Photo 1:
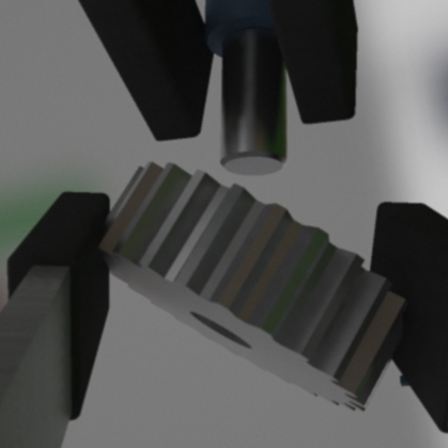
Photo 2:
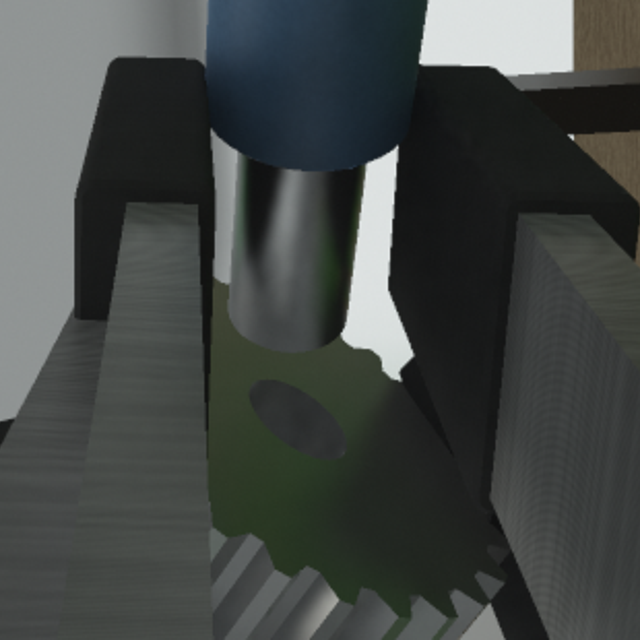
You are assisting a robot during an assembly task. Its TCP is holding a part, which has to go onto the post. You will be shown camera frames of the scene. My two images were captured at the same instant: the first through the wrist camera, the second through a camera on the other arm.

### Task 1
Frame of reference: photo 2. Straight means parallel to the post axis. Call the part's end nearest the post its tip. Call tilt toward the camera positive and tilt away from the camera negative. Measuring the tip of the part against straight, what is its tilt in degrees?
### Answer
-15°
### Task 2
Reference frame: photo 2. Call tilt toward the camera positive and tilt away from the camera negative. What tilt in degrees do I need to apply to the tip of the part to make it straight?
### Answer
+15°
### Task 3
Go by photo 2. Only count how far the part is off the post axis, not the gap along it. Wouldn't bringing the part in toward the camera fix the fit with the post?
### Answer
Yes
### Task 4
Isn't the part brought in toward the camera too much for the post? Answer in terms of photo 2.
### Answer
No
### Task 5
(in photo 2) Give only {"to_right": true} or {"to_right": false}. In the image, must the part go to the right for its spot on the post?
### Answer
{"to_right": false}
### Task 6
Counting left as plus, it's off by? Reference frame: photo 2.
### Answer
-2.4 mm
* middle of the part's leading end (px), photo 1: (267, 250)
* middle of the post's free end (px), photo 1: (253, 166)
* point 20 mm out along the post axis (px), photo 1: (252, 267)
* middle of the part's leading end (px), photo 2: (298, 418)
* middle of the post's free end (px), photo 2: (286, 316)
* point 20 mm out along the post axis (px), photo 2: (275, 443)
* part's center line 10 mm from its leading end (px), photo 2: (255, 479)
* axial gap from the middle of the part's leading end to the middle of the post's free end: 16.6 mm
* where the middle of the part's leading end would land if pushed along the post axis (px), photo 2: (309, 312)
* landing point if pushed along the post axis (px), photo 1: (267, 166)
